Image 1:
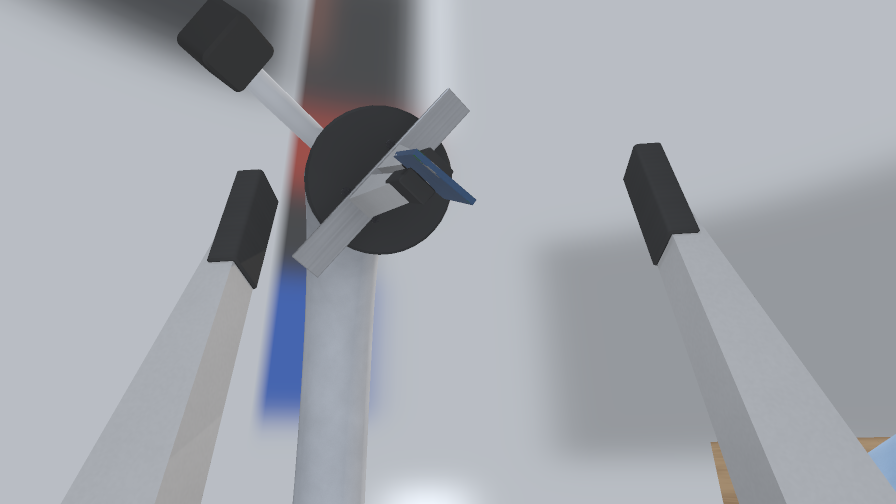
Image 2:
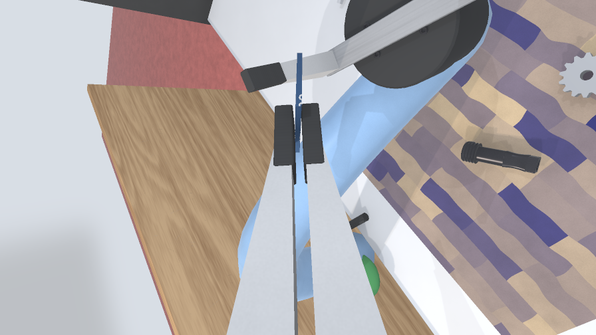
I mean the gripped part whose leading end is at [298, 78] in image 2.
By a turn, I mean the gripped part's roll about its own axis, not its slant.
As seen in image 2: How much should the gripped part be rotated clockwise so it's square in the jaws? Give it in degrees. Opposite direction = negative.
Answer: -5
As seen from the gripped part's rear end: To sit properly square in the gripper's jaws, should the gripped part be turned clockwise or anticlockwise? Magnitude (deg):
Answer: 5 degrees anticlockwise
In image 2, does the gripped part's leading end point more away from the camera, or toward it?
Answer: Away
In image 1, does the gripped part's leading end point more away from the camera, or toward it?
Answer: Toward
